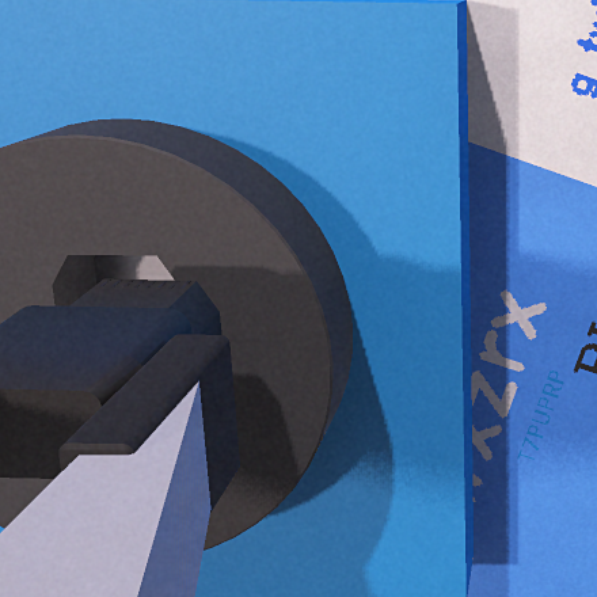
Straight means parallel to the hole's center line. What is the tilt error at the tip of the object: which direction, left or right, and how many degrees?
Right, 2°
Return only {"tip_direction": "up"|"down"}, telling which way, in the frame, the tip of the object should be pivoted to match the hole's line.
{"tip_direction": "down"}
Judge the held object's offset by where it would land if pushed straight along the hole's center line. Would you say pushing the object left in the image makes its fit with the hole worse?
No
